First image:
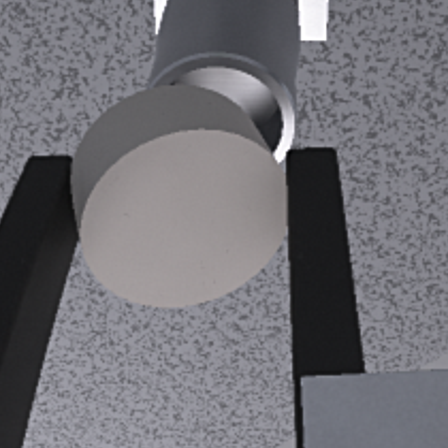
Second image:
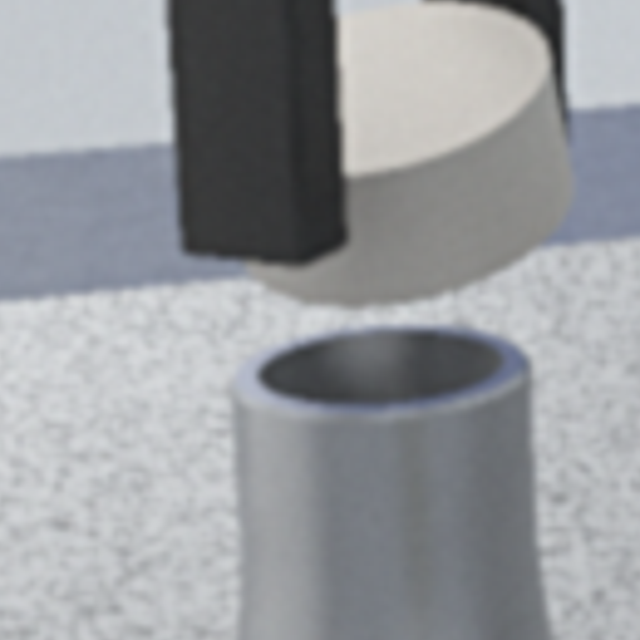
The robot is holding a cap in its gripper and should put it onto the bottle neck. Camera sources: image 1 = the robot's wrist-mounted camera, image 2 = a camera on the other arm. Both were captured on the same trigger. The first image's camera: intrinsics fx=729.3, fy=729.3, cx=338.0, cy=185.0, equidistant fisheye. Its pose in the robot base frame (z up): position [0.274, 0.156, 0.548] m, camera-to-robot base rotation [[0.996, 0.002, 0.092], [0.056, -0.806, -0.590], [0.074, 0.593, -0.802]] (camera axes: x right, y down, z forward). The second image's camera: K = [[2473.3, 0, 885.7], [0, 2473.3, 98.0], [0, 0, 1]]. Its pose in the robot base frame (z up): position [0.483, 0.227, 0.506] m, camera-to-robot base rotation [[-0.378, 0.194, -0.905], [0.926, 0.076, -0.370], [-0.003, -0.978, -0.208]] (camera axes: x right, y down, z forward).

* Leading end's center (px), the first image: (168, 173)
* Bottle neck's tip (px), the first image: (218, 125)
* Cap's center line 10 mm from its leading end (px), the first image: (180, 203)
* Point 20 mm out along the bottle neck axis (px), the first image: (211, 183)
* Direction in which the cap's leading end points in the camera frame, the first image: [-0.39, -0.54, 0.74]
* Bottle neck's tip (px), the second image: (382, 366)
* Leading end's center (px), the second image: (408, 213)
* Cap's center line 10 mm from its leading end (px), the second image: (390, 137)
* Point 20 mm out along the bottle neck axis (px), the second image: (373, 189)
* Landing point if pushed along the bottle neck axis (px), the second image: (414, 342)
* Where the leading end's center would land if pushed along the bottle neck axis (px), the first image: (176, 131)

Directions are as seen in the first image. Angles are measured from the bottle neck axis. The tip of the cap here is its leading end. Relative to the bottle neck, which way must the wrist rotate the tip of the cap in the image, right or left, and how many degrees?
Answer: Right, 18.2 degrees

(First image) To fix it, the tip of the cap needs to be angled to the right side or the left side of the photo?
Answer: It needs to be angled to the right side.

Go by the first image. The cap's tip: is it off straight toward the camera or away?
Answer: Away, by 5.0°.

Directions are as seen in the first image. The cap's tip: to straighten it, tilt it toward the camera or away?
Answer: Toward, by 5.0°.

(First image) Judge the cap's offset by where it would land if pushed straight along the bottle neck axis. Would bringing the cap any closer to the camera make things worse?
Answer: No

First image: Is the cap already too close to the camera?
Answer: No

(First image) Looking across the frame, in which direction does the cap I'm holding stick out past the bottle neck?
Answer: To the left.

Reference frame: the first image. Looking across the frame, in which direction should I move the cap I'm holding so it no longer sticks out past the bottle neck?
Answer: To the right.

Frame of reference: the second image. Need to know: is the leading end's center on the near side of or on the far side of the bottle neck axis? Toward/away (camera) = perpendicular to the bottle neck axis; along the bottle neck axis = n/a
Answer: Far side
